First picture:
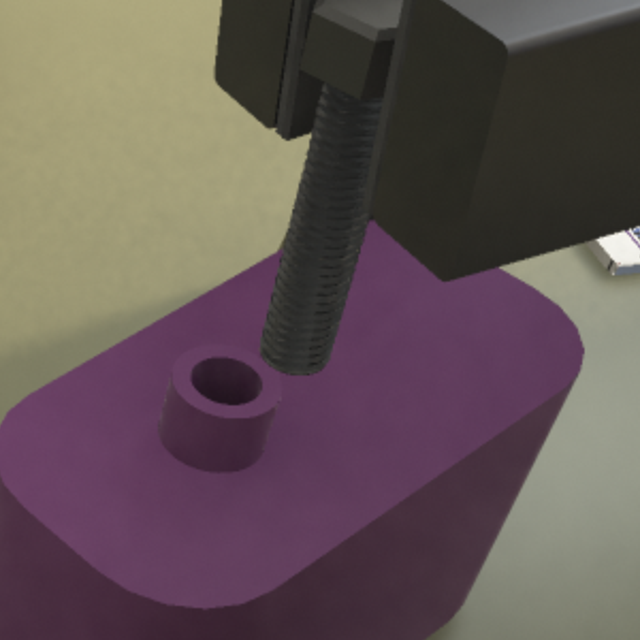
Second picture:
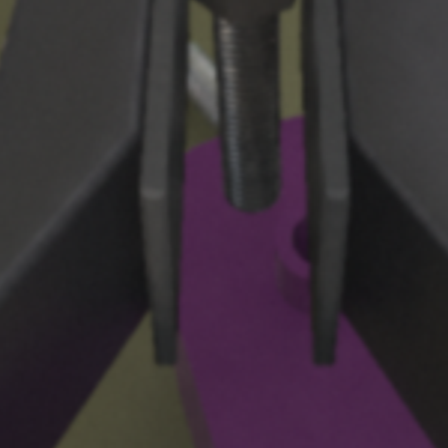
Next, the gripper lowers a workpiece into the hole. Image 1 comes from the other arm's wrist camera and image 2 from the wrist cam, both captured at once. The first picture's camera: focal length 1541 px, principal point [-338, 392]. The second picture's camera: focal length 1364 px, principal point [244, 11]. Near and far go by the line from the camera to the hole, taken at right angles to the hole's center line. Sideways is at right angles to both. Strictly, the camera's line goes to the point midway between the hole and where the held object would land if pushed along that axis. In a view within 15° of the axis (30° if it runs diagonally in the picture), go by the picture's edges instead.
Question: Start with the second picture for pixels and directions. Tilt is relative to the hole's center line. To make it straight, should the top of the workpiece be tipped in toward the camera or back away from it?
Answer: It should be tipped 2 degrees in toward the camera.

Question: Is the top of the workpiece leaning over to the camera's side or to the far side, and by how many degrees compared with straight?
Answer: To the far side, 2 degrees.
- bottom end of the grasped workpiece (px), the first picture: [293, 354]
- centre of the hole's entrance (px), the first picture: [226, 380]
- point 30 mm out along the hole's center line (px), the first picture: [299, 120]
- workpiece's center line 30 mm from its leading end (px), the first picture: [370, 62]
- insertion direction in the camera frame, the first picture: [0.06, 0.71, 0.70]
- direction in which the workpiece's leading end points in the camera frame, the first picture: [0.09, 0.71, 0.70]
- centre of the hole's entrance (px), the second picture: [323, 238]
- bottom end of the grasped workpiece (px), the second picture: [252, 189]
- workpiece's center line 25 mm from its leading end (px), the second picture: [246, 19]
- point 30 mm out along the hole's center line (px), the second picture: [324, 57]
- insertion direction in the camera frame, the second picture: [0.04, 0.66, 0.75]
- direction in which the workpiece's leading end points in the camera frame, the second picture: [0.03, 0.68, 0.73]
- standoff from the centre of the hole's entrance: 9.6 mm
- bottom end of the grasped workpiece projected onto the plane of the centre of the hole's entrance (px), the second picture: [255, 241]
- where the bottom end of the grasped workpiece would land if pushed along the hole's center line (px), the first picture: [269, 429]
